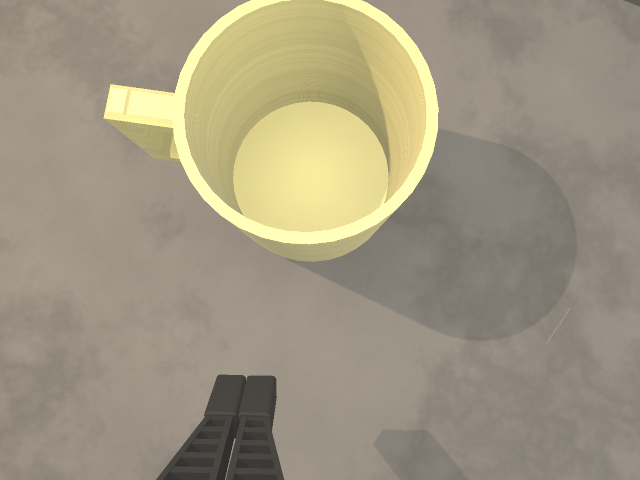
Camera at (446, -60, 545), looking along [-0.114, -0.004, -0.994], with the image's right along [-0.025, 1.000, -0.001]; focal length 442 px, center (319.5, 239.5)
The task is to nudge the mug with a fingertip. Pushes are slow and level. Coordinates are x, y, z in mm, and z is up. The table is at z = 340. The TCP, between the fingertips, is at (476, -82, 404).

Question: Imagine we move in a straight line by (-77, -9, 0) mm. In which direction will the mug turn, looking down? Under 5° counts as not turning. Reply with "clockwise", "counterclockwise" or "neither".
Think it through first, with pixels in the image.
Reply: The push goes from (247, 386) to (230, 145).
In the image, it goes mostly up.
The center of mass is at (294, 155). Projected to the push's height, it's at (289, 126).
The push's line passes left of the center of mass.
Pushing up, left of the center of mass, turns it clockwise.
Answer: clockwise

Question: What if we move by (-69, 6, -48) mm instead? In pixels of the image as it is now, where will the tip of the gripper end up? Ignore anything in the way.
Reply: (284, 200)

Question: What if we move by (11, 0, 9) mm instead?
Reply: (240, 432)

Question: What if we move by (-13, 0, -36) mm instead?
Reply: (263, 333)

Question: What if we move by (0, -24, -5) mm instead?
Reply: (174, 381)

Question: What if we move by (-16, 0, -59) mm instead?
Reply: (271, 321)

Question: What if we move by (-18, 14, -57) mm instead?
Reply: (302, 318)
